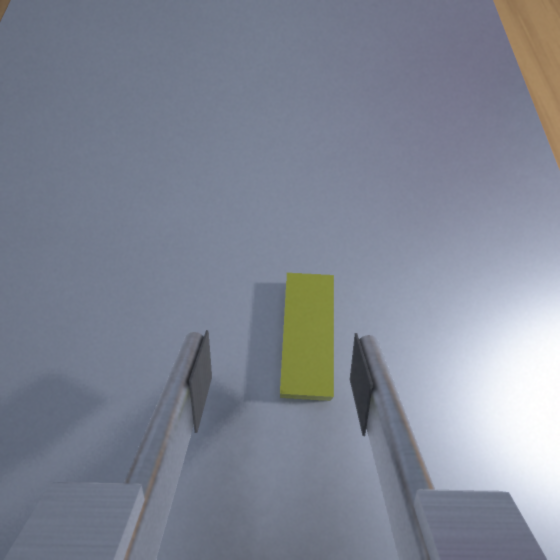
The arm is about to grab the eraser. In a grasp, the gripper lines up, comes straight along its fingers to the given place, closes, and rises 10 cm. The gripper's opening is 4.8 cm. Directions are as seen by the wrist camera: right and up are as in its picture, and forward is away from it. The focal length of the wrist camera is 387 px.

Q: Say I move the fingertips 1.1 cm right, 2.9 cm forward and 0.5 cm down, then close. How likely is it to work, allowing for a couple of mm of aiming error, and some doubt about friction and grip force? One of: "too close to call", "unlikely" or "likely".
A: likely
